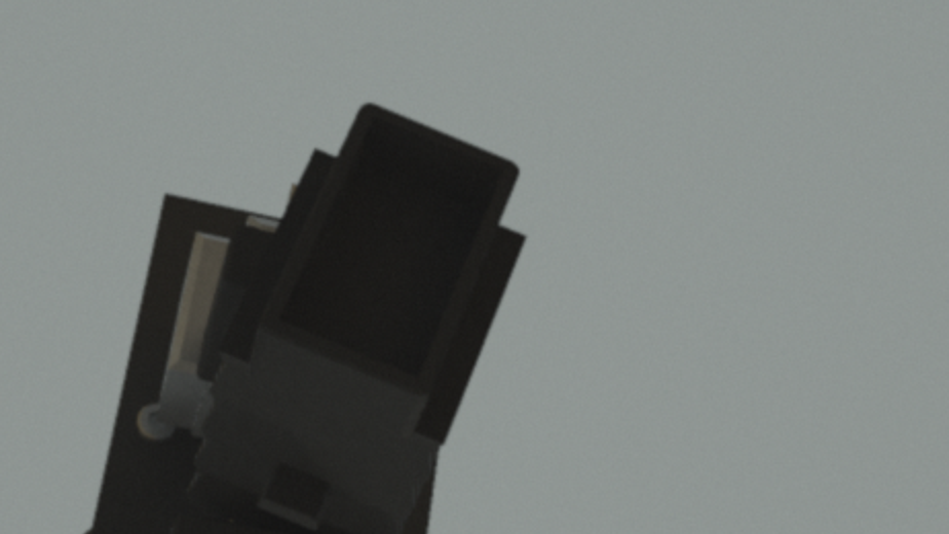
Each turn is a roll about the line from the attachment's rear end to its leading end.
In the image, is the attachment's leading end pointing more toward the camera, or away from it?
Toward

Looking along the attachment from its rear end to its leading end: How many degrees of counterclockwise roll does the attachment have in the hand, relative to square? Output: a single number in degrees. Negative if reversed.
13
